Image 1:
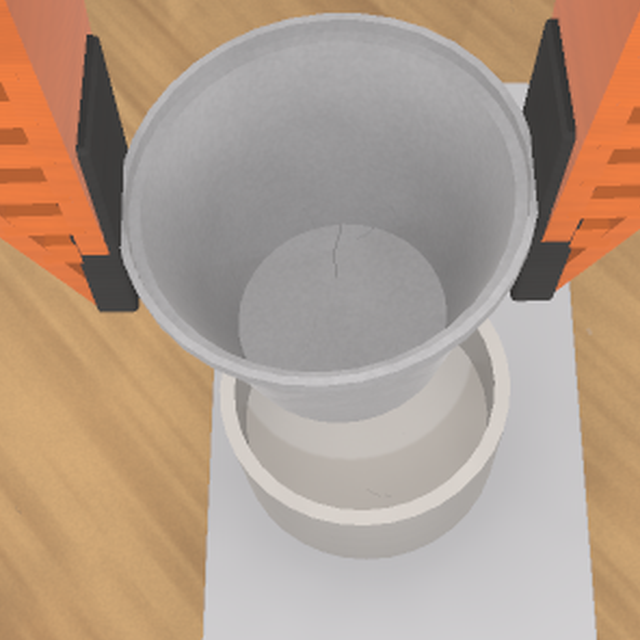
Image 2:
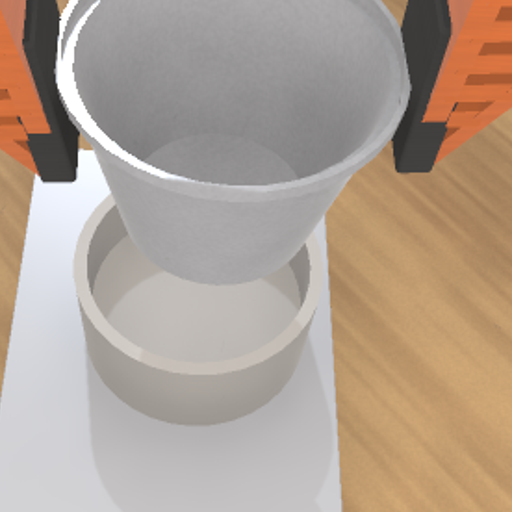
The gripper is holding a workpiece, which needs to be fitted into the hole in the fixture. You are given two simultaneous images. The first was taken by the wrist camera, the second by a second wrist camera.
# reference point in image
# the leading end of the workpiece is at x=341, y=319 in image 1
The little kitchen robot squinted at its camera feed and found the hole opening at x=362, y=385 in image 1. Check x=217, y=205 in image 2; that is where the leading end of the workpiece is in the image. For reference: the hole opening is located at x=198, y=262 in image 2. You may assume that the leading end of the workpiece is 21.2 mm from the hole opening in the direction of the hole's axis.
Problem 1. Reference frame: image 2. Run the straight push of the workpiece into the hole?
Yes. It's lined up and straight, so push it straight in.

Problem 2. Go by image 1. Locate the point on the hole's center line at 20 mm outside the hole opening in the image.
x=358, y=333

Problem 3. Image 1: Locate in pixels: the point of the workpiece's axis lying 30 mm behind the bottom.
x=325, y=208

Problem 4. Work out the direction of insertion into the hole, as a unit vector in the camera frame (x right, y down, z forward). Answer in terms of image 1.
[0.11, 0.29, 0.95]

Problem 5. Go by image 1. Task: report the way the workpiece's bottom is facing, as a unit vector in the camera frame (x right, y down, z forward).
[0.12, 0.27, 0.95]

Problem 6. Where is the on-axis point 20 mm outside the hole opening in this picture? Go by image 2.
x=202, y=200

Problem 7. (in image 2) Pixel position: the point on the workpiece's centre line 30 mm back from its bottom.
x=231, y=74

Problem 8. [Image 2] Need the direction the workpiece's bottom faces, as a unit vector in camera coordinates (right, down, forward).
[-0.05, 0.48, 0.87]

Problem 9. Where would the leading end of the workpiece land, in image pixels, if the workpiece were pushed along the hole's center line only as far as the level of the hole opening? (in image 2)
x=211, y=270

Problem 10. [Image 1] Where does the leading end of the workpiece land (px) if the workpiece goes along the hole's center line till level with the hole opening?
x=348, y=376
